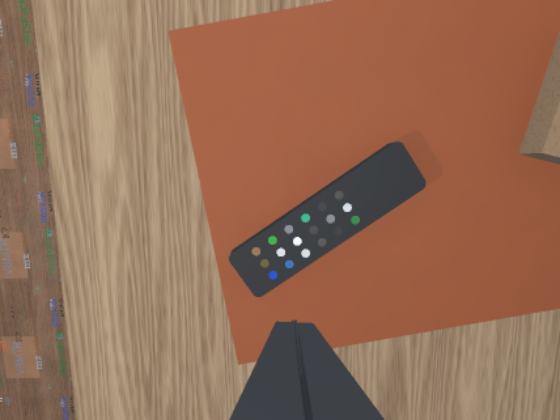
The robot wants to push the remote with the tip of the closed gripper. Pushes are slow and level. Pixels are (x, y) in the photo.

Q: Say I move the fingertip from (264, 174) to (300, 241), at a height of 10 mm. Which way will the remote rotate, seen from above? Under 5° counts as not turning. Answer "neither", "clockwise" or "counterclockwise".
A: counterclockwise

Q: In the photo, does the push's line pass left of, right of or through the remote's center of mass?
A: Left of it

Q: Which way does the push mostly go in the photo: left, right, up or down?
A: down
